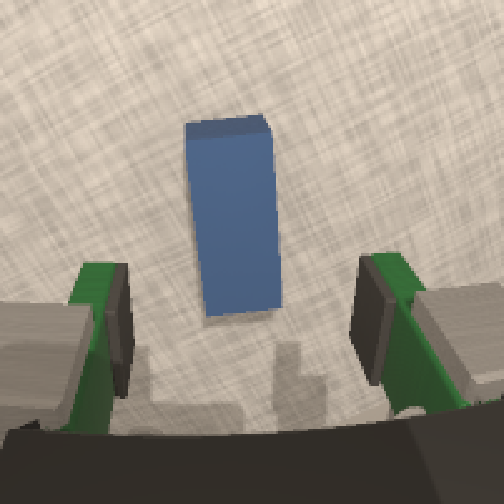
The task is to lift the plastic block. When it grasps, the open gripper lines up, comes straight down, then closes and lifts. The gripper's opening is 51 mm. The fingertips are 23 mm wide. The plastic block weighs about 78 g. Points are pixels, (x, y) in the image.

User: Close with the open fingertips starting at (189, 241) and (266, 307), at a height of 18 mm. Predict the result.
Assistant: A finger hits the plastic block on the way in.
